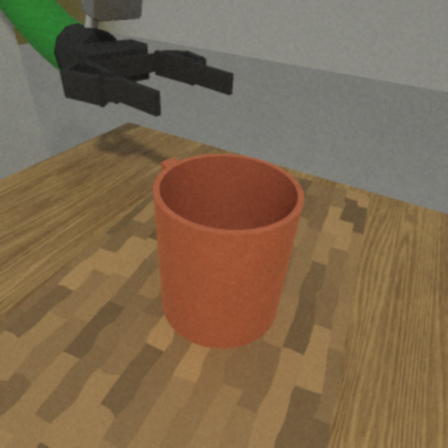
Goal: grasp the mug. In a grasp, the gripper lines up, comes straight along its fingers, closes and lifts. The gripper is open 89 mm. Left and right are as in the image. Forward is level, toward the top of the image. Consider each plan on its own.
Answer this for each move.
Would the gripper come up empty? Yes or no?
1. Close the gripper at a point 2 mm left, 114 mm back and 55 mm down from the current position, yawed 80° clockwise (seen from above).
Yes
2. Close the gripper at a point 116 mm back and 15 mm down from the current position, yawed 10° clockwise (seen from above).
No
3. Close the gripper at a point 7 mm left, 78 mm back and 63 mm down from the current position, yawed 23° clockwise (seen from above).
Yes
